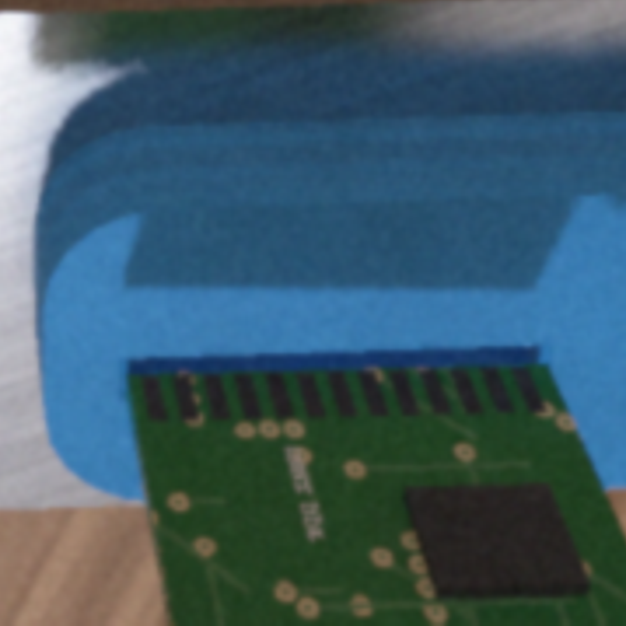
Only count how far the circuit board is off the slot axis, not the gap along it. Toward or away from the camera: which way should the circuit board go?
Away from the camera
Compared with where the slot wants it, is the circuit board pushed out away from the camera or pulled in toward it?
Pulled in
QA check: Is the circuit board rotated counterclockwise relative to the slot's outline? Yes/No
No
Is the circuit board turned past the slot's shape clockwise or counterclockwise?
clockwise
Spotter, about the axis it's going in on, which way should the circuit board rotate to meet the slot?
Counterclockwise
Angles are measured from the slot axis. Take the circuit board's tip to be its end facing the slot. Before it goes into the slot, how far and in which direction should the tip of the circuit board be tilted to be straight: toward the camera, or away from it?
3° away from the camera
